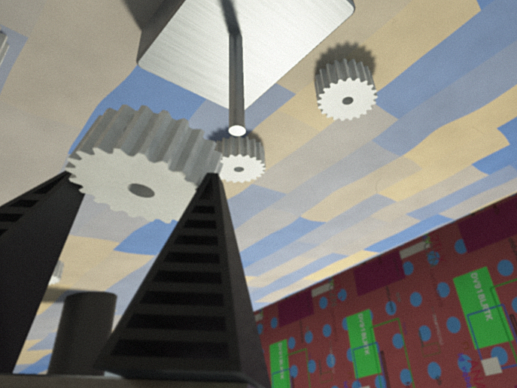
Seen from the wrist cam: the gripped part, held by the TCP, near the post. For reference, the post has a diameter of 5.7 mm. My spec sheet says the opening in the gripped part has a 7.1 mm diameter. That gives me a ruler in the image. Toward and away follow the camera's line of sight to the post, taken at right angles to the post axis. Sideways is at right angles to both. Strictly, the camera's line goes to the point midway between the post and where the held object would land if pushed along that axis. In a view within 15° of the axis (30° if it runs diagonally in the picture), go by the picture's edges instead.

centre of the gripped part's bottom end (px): (162, 149)
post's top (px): (237, 130)
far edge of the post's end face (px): (236, 135)
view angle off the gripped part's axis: 55°
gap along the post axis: 12.7 mm
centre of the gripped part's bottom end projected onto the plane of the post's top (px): (166, 118)
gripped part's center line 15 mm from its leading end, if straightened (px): (158, 190)
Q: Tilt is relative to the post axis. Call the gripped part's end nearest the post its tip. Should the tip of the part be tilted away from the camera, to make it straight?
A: No
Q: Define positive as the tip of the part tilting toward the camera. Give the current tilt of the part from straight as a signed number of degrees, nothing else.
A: -2
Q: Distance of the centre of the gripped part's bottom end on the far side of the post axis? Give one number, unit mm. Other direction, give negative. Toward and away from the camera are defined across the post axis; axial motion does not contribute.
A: -3.3
